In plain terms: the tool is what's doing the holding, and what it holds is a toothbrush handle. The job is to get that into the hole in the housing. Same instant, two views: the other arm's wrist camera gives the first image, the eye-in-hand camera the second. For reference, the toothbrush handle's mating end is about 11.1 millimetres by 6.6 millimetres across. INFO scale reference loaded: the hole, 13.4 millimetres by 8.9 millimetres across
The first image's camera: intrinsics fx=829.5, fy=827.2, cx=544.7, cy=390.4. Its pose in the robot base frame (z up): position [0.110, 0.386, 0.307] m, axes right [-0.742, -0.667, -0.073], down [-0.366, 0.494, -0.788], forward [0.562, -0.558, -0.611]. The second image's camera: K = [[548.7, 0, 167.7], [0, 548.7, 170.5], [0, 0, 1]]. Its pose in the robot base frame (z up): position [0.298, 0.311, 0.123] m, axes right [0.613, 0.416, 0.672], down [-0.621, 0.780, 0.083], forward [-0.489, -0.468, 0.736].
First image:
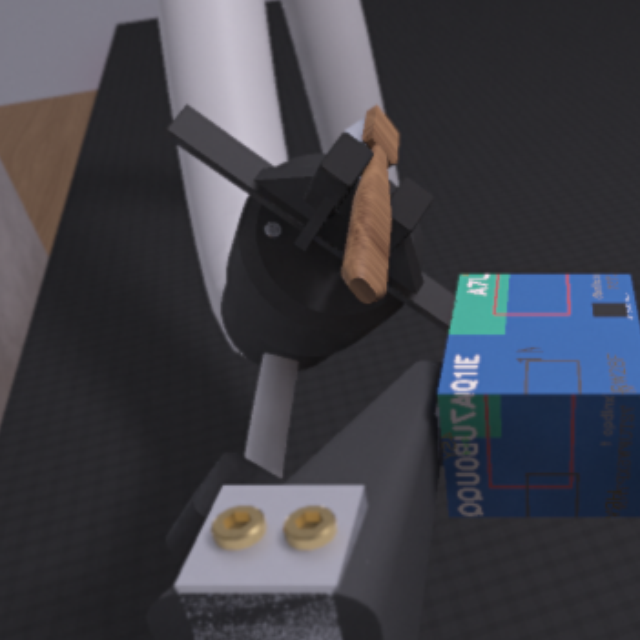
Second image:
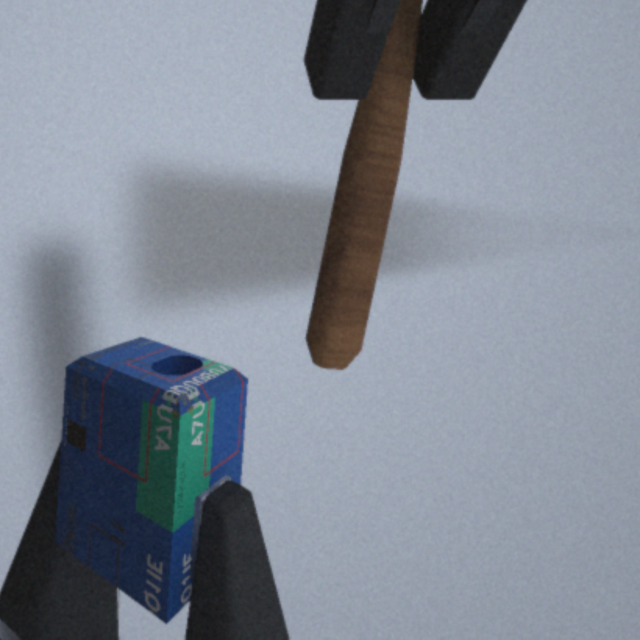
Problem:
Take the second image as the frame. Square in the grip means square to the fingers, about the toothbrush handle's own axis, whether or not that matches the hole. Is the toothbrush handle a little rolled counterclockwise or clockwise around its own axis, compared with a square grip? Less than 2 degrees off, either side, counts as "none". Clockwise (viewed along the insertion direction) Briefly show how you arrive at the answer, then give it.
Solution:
Across its leading end, its midline runs from (314, 364) to (343, 364)
Square in the fingers, that would run from (311, 361) to (346, 367)
So it's rolled about 21° counterclockwise
=> Counterclockwise
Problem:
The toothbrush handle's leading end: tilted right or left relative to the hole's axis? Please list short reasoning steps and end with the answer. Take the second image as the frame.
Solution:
Leading end at (329, 364)
50 mm back along its center line: (384, 97)
If it were straight, that would be at (348, 94)
The difference has a component of 35.5 px right
At about 5.76 px/mm, that's 35.5 / 5.76 = 6.2 mm
Its back end leans asin(6.2 / 50) = 7° that way, so its leading end points left
=> Left
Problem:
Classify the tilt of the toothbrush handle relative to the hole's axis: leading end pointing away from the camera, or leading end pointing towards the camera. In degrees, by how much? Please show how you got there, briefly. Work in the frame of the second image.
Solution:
If it were straight, the toothbrush handle would be seen about 71° from end-on
It's seen about 71° from end-on
Its back end leans 71 - 71 = 0°
=> 0 degrees
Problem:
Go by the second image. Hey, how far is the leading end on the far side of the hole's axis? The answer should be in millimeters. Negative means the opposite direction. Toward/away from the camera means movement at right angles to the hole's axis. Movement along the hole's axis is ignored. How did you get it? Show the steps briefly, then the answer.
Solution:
The second image: leading end at (329, 364), hole at (177, 364)
The first image: leading end at (363, 290), hole at (524, 317)
Let g be the gap along the axis, d the offset away from the second image's camera, and s the offset to the right in the second image
s ≈ 30.2 mm
In the second image it looks 2.1 mm out along the axis: 0.93 g + 0.35 d - 0.04 s = 2.1
In the first image it looks 4.0 mm out along the axis: 0.49 g + 0.78 d + 0.38 s = 4.0
Solving: g = 9.4 mm, d = -15.5 mm
=> -15.5
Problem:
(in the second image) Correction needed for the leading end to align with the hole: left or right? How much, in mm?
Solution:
Left, 30.2 mm
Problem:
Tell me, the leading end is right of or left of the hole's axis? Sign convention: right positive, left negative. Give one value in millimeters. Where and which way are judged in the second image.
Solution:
30.2
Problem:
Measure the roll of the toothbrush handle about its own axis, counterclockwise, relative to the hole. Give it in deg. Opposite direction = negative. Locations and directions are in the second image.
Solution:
-30
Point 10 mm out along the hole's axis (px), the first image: (525, 293)
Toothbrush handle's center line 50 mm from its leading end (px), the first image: (374, 193)
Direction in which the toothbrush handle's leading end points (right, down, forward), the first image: [0.11, 0.60, -0.79]
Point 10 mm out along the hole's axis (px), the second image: (180, 320)
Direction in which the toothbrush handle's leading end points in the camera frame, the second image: [-0.18, 0.98, 0.06]
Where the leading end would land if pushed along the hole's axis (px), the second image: (325, 415)
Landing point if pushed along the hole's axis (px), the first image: (354, 312)
